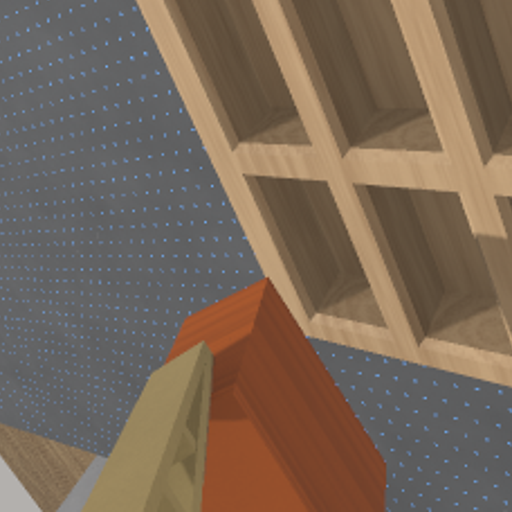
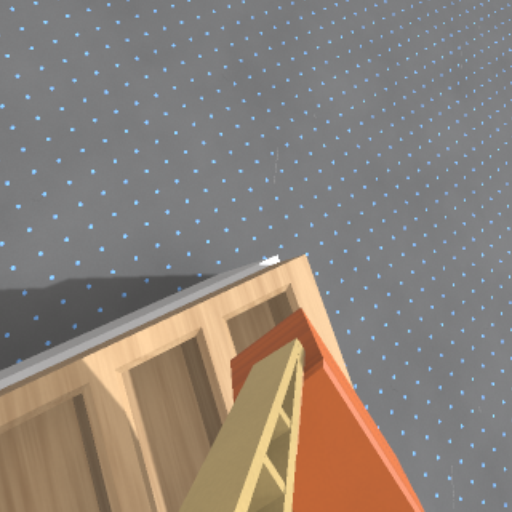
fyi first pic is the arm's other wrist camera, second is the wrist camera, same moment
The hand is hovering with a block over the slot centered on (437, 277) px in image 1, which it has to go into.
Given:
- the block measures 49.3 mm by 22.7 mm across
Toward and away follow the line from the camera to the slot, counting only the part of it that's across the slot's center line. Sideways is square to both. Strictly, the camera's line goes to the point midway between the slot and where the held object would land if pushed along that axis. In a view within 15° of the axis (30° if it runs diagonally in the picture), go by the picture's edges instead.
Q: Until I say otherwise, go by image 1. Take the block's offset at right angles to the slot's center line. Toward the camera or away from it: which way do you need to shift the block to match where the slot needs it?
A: Toward
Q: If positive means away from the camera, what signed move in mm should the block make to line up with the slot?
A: -13 mm
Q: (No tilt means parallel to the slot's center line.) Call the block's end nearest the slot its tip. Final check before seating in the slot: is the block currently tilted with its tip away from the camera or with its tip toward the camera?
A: It is tilted with its tip 27° away from the camera.
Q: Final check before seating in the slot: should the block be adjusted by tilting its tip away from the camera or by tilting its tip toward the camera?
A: It should be adjusted by tilting its tip 27° toward the camera.
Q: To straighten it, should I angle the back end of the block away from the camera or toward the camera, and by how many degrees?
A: Away from the camera, 27 degrees
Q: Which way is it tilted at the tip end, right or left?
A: left
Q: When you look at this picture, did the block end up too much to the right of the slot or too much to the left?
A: left
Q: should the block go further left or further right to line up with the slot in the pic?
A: further right
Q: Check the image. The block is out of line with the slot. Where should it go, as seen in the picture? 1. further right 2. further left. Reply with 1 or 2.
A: 1
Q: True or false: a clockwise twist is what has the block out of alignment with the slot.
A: False
